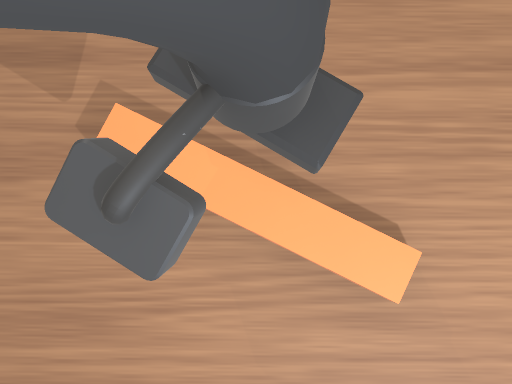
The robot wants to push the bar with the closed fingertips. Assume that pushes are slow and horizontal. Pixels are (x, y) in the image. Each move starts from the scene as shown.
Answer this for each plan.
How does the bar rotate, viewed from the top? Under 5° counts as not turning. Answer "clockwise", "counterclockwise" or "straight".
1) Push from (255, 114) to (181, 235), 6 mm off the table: counterclockwise
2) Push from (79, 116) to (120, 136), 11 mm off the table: straight
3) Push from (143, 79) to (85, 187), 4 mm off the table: counterclockwise
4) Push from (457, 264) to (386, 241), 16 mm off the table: straight
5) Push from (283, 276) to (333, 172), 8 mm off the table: counterclockwise
